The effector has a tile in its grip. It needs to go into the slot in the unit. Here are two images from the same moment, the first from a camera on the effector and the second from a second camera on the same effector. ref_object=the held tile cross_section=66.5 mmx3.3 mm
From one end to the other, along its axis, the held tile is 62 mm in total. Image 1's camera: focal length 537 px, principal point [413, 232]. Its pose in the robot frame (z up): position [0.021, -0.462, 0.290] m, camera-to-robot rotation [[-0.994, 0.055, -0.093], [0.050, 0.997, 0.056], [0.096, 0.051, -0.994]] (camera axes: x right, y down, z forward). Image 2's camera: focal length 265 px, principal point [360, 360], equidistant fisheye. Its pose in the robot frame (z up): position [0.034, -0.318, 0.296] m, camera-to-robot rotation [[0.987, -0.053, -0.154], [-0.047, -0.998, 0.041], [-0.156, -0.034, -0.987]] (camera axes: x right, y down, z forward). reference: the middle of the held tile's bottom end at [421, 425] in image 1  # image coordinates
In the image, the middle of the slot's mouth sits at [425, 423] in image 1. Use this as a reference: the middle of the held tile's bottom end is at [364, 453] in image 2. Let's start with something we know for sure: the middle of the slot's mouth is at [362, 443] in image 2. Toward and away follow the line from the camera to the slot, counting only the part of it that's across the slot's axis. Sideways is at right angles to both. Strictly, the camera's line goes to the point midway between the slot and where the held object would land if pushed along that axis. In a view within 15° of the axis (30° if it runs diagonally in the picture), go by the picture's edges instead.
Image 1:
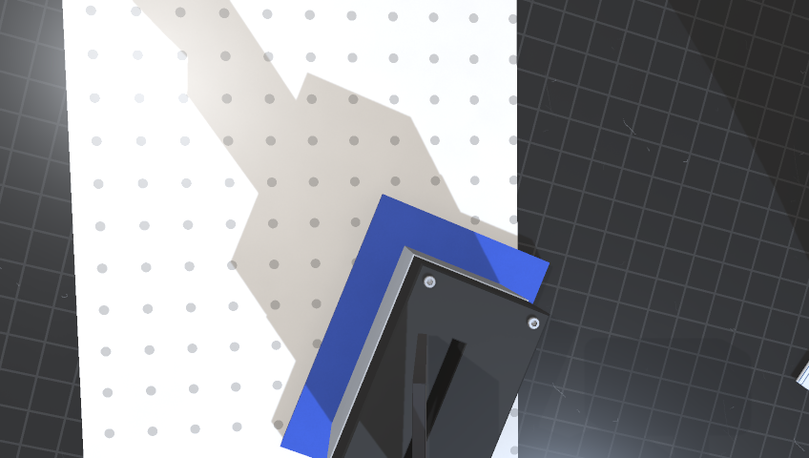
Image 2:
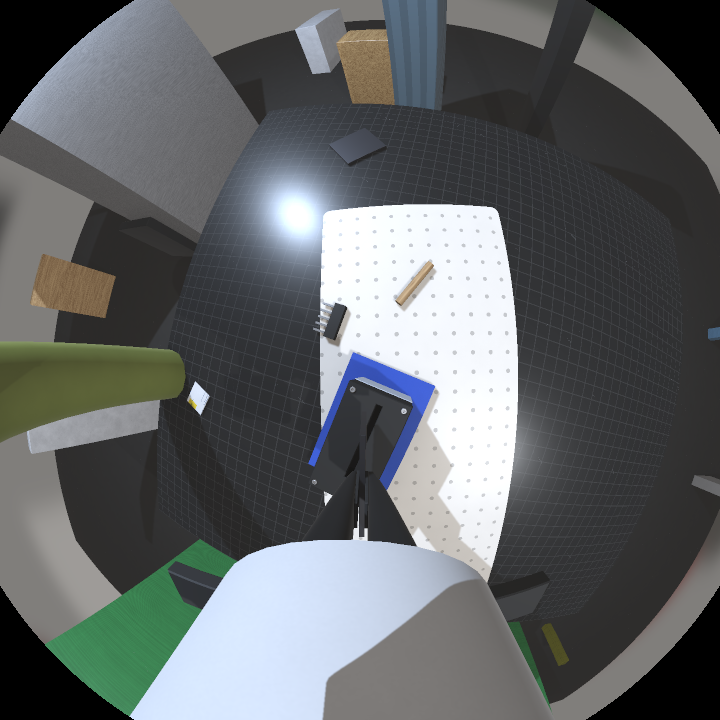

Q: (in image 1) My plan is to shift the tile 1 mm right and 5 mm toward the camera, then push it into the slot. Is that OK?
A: Not yet. That move goes the wrong way. Tilt the tile's back end 6 degrees right and 4 degrees away from the camera, pivoting on its leading end. Twist it 22 degrees clockwise, as seen from its back end. Shift the tile 1 mm right and 5 mm away from the camera. Then guide it straight in.
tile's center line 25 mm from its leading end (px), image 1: [420, 454]
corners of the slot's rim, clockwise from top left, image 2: [376, 404], [382, 406], [350, 479], [344, 476]
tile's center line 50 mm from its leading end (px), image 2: [362, 482]
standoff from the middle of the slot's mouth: 11 mm
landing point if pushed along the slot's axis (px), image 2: [366, 448]
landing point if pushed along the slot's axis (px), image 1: [418, 412]
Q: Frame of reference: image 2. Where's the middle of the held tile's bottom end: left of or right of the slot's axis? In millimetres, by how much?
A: right, 4 mm
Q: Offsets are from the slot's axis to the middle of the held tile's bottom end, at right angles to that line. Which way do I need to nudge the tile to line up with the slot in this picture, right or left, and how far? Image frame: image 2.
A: Left, 4 mm
